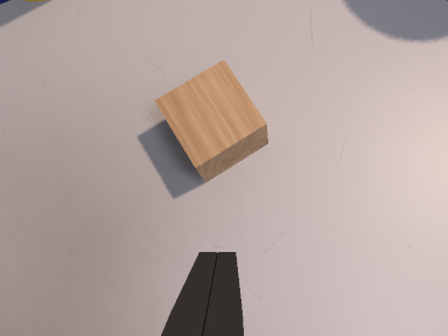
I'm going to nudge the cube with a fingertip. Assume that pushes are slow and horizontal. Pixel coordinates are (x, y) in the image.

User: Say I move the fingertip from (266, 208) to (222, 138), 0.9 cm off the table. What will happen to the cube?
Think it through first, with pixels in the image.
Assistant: In the image, it goes mostly up.
The center of mass is at (214, 123). Projected to the push's height, it's at (216, 128).
The push's line passes through the center of mass.
Pushing up, through the center of mass, slides it with almost no turn.
Answer: It slides along with almost no turn.
